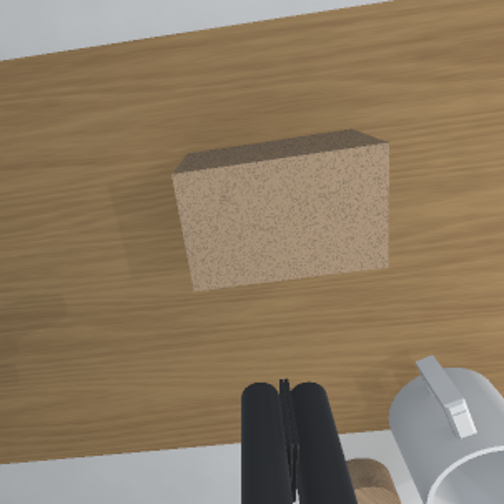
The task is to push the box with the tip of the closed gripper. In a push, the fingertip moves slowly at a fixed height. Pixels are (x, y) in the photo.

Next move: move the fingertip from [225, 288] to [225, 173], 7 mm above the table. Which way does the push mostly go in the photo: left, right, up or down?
up

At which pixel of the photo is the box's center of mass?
[278, 204]

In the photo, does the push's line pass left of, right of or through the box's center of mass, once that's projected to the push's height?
Left of it

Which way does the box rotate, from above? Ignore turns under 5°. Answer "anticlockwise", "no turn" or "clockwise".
clockwise
